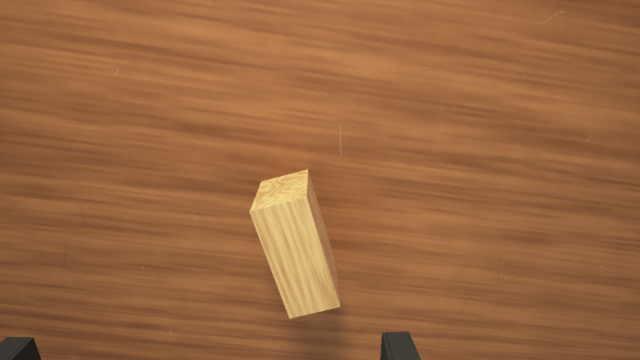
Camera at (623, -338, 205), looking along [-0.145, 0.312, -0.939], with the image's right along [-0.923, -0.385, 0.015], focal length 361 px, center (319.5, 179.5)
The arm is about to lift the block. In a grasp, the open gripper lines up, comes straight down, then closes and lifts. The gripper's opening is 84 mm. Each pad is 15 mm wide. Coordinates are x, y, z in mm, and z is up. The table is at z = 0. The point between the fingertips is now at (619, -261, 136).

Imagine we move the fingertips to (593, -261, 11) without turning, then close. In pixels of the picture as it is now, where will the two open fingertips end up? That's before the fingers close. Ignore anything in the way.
(239, 198) and (383, 197)

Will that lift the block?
Yes

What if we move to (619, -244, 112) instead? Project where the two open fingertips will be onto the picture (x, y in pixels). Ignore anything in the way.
(86, 338) and (345, 334)

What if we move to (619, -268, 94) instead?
(129, 249) and (369, 246)

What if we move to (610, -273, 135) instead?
(92, 329) and (435, 325)

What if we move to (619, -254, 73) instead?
(146, 249) and (347, 247)

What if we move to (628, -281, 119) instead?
(61, 246) and (370, 243)
